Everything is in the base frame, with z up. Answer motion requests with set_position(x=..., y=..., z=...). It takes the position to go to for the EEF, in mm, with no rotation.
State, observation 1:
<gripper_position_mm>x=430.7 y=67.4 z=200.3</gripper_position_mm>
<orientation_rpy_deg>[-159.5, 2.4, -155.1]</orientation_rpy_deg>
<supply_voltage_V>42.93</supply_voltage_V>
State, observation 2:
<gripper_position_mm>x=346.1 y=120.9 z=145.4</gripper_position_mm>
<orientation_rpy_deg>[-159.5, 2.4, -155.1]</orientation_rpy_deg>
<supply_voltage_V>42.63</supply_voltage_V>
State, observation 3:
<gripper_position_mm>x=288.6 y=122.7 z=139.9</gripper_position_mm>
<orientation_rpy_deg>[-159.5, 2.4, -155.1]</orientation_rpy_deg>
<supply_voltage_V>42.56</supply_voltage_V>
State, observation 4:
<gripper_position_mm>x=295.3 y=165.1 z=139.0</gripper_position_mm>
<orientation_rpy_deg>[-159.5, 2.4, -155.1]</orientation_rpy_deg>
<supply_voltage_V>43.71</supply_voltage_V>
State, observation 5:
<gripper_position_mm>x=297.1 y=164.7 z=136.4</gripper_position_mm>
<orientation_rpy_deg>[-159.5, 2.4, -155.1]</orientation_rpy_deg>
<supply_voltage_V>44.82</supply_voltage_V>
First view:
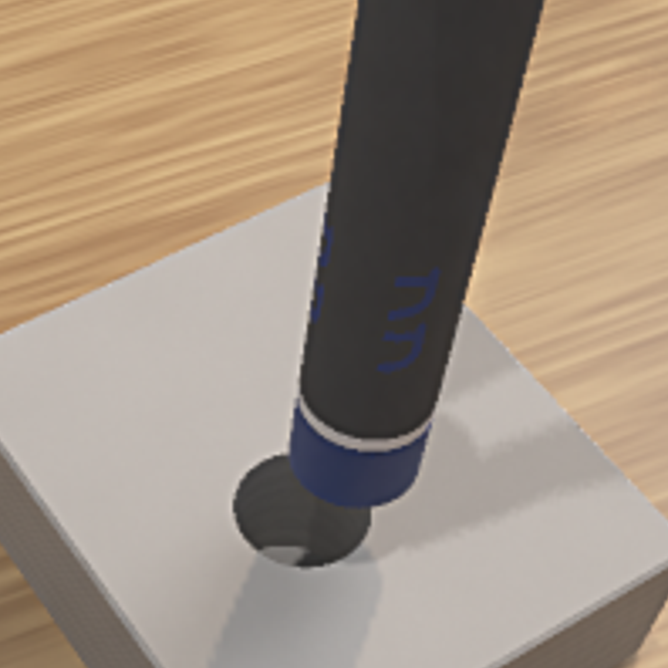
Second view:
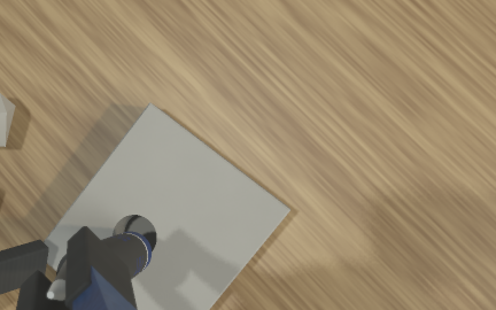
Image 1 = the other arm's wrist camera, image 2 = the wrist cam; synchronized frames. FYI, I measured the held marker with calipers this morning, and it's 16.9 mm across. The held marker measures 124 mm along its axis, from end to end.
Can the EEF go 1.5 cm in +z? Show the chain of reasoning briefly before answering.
Now at x=297.1 y=164.7 z=136.4
Move by x=0.0 y=0.0 z=15.0
x: 297.1 + 0.0 = 297.1
y: 164.7 + 0.0 = 164.7
z: 136.4 + 15.0 = 151.4
Answer: set_position(x=297.1, y=164.7, z=151.4)

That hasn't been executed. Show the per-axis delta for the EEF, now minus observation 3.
x=8.5 y=42.0 z=-3.5
